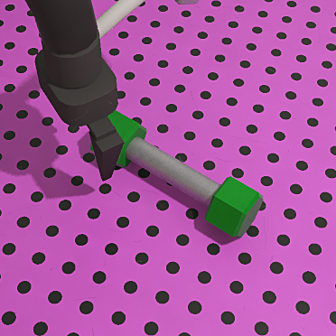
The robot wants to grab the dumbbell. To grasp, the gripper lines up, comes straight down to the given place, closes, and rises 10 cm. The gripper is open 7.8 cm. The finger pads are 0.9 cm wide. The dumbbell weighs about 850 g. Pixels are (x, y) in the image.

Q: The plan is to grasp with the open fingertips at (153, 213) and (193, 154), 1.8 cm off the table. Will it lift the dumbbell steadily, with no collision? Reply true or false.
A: true
